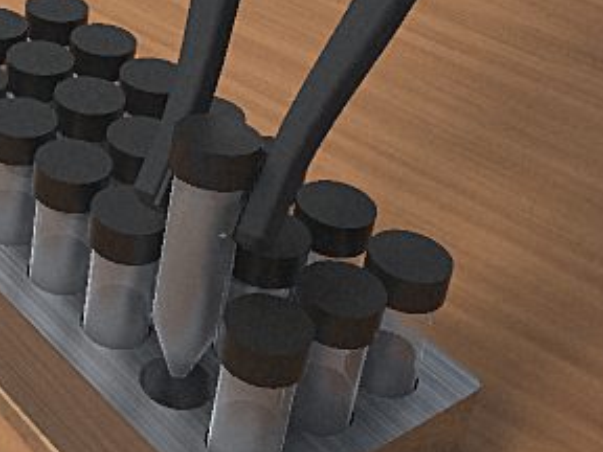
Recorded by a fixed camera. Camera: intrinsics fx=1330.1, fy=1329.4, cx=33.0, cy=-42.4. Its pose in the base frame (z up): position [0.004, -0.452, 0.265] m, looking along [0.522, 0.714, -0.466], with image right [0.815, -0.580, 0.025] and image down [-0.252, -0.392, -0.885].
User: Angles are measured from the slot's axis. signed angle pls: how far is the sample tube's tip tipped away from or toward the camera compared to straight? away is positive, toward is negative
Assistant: -6.1°

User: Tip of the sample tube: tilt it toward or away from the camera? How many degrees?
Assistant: Away, 6.1°

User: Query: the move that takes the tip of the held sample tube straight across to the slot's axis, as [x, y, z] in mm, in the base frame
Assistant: [-0.3, -0.3, 0.0]

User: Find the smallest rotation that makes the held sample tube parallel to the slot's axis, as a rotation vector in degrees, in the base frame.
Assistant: [4, -5, 0]

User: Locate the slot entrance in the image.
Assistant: [176, 382]

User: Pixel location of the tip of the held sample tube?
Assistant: [178, 372]

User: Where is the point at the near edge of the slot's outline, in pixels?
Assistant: [172, 408]

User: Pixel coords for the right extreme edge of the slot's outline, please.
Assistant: [214, 390]

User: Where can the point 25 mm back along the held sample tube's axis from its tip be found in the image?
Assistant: [193, 280]

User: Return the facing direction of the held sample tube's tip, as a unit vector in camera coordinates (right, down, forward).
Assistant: [-0.10, 0.94, 0.33]

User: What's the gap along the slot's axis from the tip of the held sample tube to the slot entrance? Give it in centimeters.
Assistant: 0.26 cm

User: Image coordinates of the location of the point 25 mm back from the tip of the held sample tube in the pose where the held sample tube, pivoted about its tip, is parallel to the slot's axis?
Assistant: [192, 287]

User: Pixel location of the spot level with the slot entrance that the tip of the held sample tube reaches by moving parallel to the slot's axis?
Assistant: [176, 381]

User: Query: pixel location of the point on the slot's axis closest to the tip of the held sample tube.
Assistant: [178, 373]
